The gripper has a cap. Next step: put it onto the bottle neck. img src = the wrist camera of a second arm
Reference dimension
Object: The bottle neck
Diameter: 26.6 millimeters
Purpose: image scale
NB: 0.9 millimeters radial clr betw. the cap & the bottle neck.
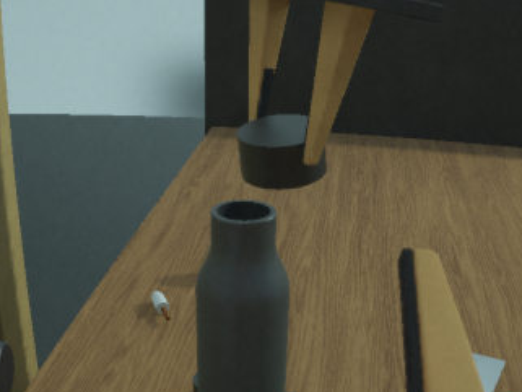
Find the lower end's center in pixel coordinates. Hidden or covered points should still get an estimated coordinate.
[284, 171]
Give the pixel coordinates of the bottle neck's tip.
[243, 210]
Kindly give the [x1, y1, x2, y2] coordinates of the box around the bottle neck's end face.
[211, 199, 275, 222]
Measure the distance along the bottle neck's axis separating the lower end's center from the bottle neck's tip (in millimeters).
17.8
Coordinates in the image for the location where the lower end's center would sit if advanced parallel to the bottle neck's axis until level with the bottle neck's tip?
[282, 213]
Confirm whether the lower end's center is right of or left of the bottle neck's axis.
Right
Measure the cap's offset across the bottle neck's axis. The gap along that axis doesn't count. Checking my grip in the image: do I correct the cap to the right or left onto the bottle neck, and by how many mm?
Left, 15.7 mm
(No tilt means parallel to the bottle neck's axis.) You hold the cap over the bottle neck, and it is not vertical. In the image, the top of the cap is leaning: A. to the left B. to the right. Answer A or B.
A
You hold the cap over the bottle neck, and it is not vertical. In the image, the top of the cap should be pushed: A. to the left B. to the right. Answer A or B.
B
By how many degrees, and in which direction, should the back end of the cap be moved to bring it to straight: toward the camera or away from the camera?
6.3°, away from the camera
